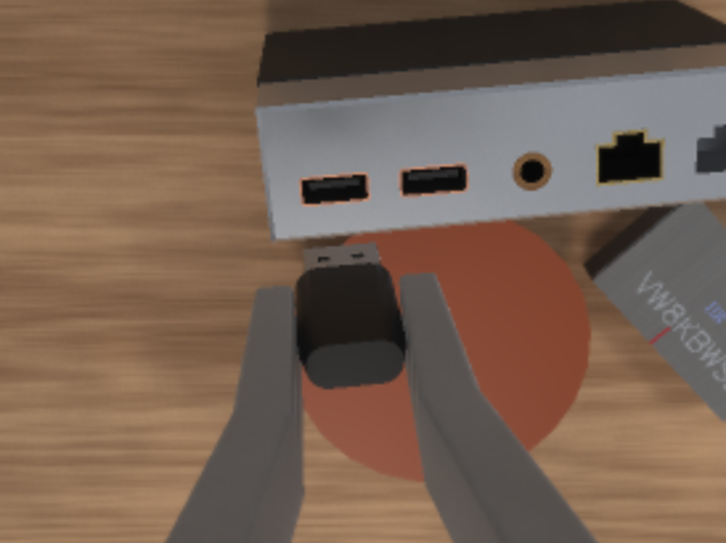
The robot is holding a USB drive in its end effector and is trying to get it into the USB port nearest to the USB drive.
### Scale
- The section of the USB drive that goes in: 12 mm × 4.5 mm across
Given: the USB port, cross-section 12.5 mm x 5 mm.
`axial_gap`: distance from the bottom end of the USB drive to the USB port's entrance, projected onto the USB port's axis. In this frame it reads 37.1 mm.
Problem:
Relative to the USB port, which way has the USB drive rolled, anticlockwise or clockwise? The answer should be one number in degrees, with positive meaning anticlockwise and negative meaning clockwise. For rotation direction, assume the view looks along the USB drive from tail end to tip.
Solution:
-0.3

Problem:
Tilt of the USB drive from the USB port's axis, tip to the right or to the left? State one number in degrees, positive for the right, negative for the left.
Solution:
-1.2

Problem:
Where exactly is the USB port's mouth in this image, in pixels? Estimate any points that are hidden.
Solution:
(334, 189)

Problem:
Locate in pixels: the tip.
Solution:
(340, 258)

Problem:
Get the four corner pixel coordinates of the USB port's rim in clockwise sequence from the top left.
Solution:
(300, 180), (366, 174), (368, 198), (303, 204)

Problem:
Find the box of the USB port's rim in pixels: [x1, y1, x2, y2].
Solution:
[300, 174, 368, 204]

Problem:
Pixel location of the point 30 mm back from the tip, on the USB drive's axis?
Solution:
(350, 333)

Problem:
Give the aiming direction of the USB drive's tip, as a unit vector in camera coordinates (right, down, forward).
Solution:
[-0.09, -0.35, 0.93]

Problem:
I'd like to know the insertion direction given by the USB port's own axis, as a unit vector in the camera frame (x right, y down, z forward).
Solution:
[-0.07, -0.35, 0.93]

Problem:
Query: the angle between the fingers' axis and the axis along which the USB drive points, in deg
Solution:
6.5°

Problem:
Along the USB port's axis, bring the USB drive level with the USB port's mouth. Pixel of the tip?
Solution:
(334, 190)

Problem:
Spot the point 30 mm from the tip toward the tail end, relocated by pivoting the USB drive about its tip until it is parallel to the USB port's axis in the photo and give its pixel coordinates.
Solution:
(346, 334)
